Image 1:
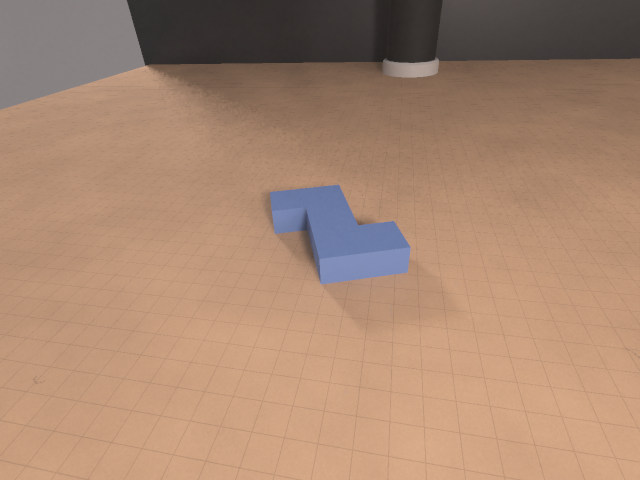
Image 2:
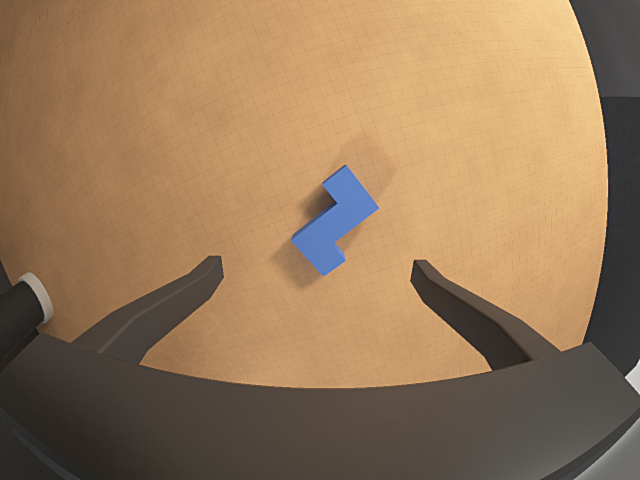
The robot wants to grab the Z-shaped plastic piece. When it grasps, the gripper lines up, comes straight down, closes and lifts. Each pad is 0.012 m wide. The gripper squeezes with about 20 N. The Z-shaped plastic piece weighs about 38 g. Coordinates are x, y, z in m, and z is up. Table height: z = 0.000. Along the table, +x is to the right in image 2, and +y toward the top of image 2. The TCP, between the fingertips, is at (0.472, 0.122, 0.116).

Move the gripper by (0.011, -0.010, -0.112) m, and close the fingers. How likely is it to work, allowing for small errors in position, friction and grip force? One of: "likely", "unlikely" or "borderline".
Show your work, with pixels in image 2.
Open fingertips: (278, 221) and (382, 223)
Their height above the table: 0.004 m
Way in: clear.
The fingers overlap it by 0.011 m from their tips.
Width at the pads: 0.048 m
Once gripped, the pads press on it about 10° from head-on.
Weight: about 38 g
Center of mass: (334, 221), 0.002 m horizontally from the middle of where it's gripped
The pads can hold that.
Answer: likely

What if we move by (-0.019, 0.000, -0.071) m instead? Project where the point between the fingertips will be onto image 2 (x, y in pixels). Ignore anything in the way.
(291, 225)

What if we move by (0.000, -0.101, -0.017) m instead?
(318, 385)

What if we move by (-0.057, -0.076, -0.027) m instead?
(236, 348)

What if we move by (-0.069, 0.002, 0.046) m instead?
(126, 315)

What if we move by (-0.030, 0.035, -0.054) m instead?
(268, 178)

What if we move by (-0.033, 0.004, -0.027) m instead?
(257, 241)

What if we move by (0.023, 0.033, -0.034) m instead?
(360, 186)

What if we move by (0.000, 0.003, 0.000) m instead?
(316, 263)
